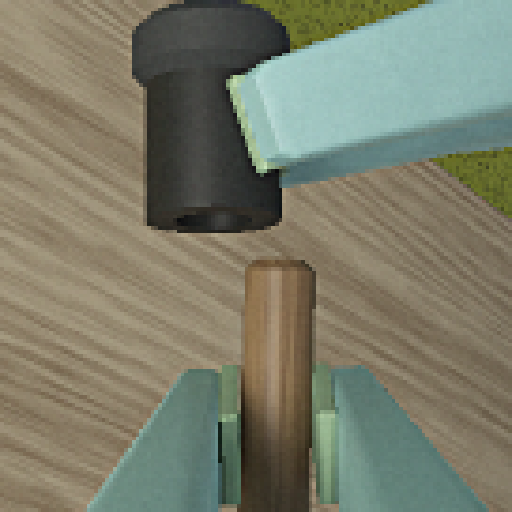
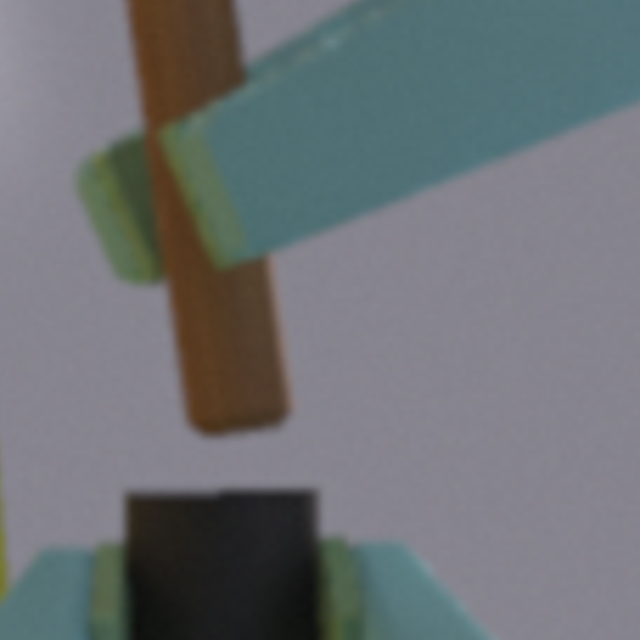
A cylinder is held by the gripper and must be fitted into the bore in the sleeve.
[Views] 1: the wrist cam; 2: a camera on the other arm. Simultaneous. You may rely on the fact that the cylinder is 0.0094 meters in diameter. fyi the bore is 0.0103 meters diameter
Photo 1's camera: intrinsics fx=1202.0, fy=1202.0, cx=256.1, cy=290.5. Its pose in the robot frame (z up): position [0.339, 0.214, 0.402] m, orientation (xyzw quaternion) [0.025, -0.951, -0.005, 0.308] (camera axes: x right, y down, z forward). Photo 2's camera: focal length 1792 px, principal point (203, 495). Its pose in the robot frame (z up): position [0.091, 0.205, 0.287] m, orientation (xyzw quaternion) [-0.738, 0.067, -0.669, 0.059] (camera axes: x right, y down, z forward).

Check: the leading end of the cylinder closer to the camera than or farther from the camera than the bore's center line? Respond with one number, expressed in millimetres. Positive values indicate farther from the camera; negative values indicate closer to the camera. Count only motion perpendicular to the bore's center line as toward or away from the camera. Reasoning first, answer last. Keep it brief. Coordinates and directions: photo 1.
Photo 1: tip at (280, 259), bore at (213, 220)
Photo 2: tip at (242, 433), bore at (220, 490)
Let g be the gap along the axis, d the offset away from photo 1's camera, and s the offset to the right in photo 1
s ≈ 8.7 mm
In photo 1 it looks 5.2 mm out along the axis: 0.98 g + 0.2 d - 0.01 s = 5.2
In photo 2 it looks 2.0 mm across the axis (right is positive): -0.86 d + 0.51 s = 2.0
Solving: g = 4.8 mm, d = 2.8 mm
Answer: 2.8
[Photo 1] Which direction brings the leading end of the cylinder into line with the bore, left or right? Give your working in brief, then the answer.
Tip at (280, 259), bore at (213, 220)
Gap along the axis ≈ 4.8 mm
Pushed straight in, it lands at (279, 224)
Its miss has a component of 66.1 px right
Scale that way ≈ 7.64 px/mm
Offset = 66.1 / 7.64 = 8.7 mm
Answer: left
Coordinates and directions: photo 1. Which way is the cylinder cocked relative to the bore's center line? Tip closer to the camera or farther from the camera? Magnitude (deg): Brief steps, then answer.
If it were straight, the cylinder would be seen about 80° from end-on
It's seen about 87° from end-on
Its tail end leans 87 - 80 = 7° farther from the camera, so its tip points closer to the camera
Answer: closer, 7°
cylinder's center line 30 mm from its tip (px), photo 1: (274, 488)
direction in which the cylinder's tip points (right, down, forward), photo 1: [0.03, -1.00, 0.03]
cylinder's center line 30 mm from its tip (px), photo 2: (192, 86)
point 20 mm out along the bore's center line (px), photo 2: (216, 270)
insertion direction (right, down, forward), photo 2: [0.02, 1.00, -0.01]
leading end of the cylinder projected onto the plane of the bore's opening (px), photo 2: (243, 489)
